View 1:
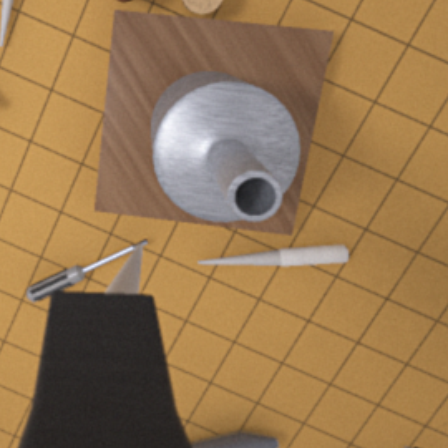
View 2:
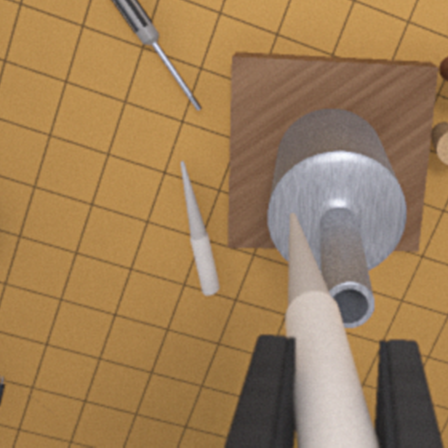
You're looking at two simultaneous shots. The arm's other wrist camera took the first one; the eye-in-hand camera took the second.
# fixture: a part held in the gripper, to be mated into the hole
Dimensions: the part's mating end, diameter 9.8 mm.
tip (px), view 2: [292, 215]
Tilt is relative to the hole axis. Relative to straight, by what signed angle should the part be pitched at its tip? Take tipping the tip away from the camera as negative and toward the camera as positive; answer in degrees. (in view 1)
+8°
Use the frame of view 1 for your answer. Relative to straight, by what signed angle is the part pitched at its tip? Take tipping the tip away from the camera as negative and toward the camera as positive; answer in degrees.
-8°
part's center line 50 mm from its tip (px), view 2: [311, 312]
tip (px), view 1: [140, 246]
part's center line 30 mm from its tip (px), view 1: [127, 280]
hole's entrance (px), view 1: [255, 196]
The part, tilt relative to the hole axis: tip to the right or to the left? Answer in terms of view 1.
right
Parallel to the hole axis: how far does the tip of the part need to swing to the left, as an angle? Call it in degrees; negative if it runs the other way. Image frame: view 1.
4
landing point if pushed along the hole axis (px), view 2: [293, 208]
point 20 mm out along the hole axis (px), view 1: [270, 219]
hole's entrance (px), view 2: [349, 306]
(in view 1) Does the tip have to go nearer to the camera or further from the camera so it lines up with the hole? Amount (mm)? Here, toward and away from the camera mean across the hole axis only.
nearer, 5.0 mm
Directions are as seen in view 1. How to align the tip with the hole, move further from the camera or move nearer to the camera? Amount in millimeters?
nearer, 5.0 mm
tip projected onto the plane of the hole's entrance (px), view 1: [140, 241]
